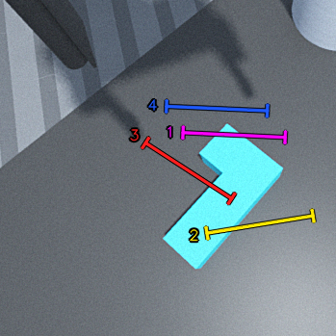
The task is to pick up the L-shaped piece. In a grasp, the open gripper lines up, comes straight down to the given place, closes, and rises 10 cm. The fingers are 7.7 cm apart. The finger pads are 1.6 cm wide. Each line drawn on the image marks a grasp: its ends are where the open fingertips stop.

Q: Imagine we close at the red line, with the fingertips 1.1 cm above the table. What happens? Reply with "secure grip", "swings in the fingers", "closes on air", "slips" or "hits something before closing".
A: hits something before closing
